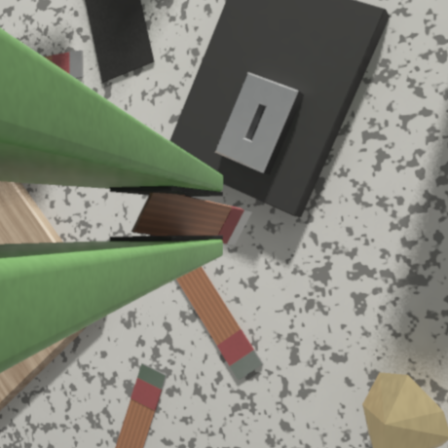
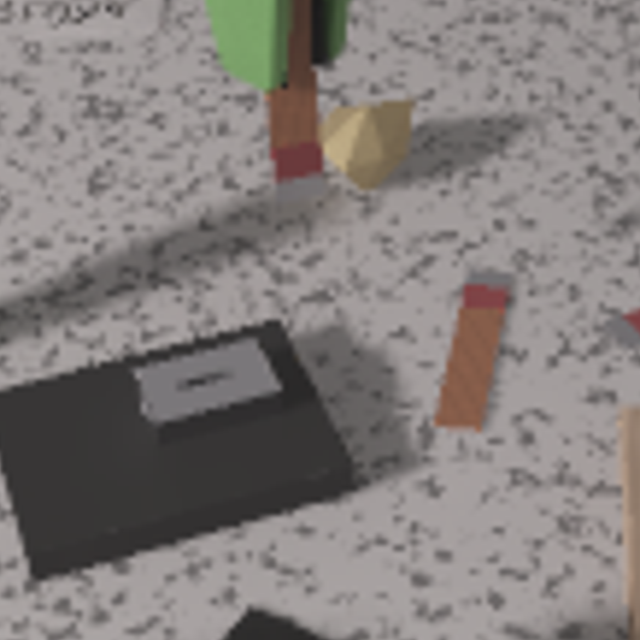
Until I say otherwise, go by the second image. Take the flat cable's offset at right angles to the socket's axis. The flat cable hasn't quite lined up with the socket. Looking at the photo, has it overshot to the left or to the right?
It has overshot to the right.
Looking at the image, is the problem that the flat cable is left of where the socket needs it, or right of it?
It's right of it.
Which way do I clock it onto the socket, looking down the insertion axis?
Counterclockwise
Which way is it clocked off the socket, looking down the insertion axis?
Clockwise
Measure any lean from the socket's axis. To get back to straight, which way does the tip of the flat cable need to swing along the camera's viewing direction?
Toward the camera
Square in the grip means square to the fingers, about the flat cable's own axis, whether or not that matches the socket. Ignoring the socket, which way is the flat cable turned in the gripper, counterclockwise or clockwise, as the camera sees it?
It's turned clockwise in the gripper.
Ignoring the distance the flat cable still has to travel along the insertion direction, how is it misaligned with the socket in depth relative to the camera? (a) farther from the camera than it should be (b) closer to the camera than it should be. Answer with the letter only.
a
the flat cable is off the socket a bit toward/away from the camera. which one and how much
away, 18 mm
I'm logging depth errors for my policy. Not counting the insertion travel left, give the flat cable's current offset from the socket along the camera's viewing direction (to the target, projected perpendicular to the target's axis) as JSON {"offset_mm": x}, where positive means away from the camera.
{"offset_mm": 18}
